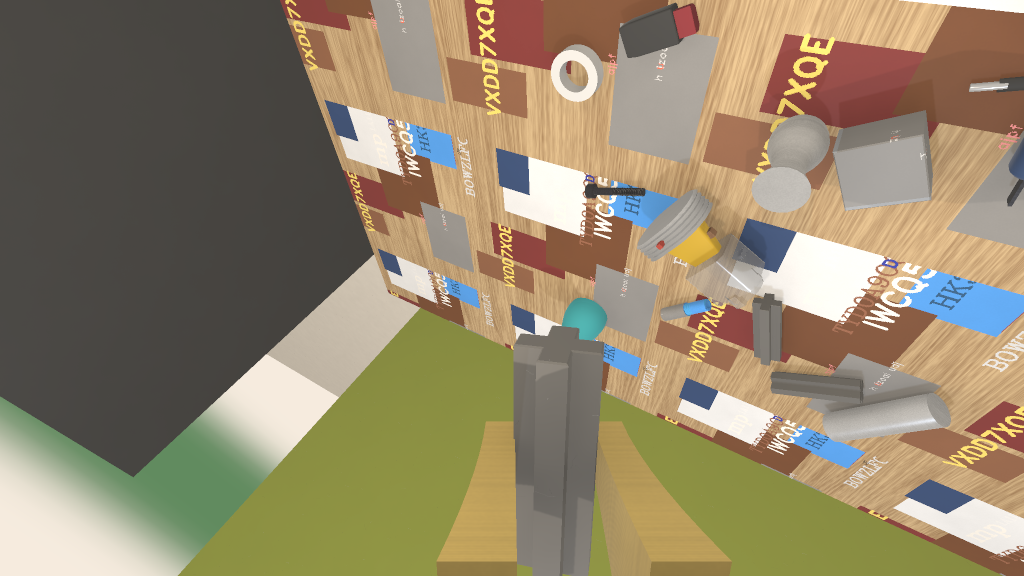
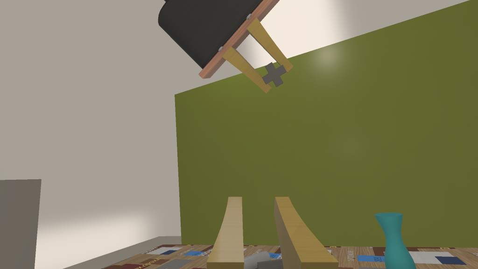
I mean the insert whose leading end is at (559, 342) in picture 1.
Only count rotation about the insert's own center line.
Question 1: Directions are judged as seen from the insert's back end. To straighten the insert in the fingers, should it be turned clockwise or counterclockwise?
clockwise
